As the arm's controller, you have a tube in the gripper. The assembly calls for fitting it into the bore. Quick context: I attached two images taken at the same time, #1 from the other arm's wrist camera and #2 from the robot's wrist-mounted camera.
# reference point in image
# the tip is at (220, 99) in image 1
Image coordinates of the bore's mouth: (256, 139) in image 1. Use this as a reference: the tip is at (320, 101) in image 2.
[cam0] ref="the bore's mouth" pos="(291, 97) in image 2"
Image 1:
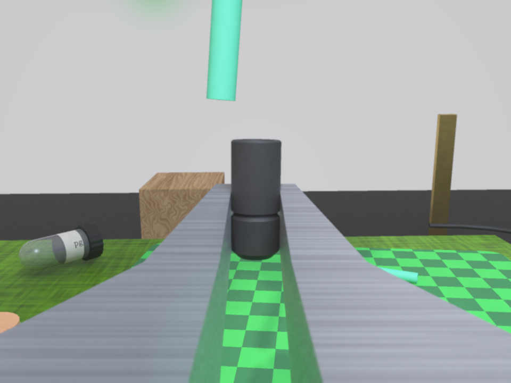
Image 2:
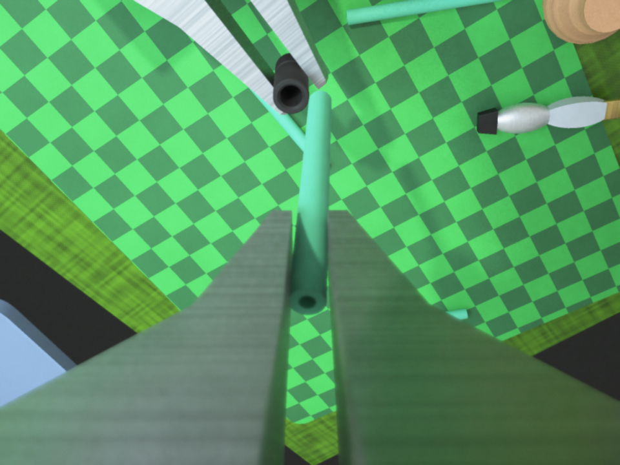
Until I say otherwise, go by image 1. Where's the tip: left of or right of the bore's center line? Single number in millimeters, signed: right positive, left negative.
-9
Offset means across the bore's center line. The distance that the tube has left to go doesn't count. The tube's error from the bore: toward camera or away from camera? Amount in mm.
Away from camera, 4 mm.
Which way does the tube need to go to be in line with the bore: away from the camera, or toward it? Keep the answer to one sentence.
It needs to go toward the camera.
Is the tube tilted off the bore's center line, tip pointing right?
No
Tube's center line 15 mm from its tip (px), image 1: (224, 40)
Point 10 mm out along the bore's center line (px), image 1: (256, 100)
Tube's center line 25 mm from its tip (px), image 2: (318, 136)
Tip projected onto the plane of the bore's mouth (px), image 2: (319, 90)
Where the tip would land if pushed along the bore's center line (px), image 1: (221, 138)
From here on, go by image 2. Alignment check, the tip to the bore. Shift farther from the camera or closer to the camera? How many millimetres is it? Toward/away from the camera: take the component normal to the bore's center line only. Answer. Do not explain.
2 mm farther
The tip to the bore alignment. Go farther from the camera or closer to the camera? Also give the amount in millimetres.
2 mm farther
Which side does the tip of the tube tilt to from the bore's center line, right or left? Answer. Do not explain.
Right
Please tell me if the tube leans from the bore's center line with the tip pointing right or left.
Right
